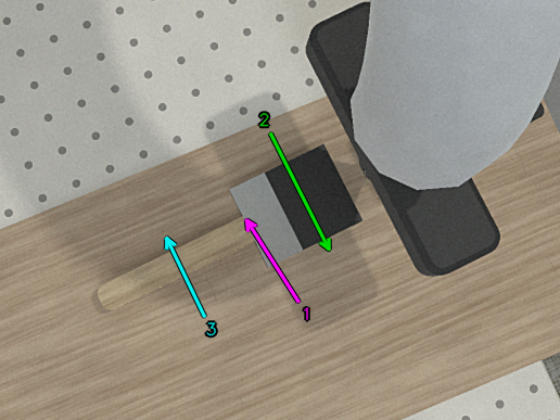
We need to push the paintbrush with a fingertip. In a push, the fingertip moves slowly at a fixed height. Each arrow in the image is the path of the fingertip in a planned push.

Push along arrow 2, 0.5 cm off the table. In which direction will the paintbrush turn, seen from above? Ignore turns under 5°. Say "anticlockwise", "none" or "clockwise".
clockwise
